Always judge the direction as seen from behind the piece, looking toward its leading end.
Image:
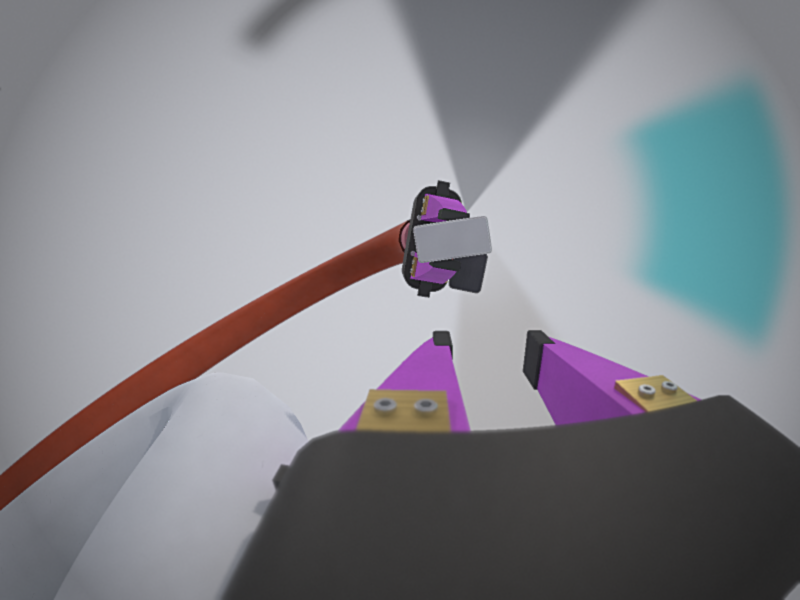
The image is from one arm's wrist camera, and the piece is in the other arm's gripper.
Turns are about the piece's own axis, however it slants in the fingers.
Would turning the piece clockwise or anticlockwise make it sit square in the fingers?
Anticlockwise
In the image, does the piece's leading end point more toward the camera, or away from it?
Toward
